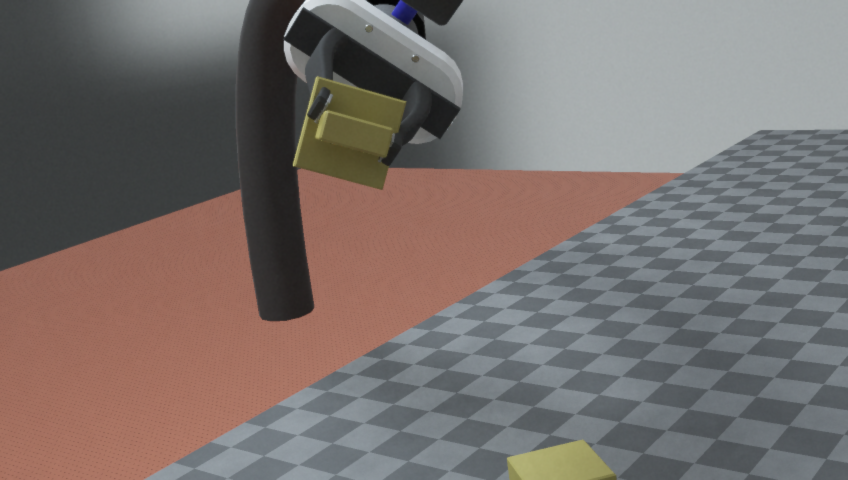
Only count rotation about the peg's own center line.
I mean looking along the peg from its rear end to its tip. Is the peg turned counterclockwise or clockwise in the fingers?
clockwise
